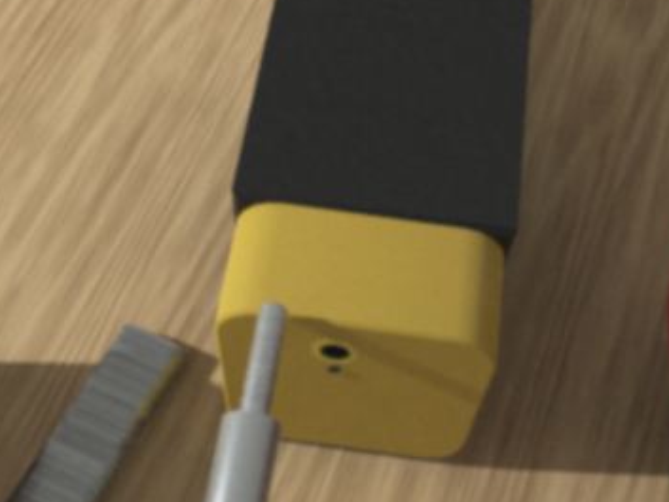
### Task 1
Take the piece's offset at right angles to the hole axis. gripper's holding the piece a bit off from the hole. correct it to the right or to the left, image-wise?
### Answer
to the right
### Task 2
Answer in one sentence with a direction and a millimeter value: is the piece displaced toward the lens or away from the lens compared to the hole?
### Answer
It is displaced 10.2 mm toward the lens.
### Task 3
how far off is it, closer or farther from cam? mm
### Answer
closer, 10.2 mm
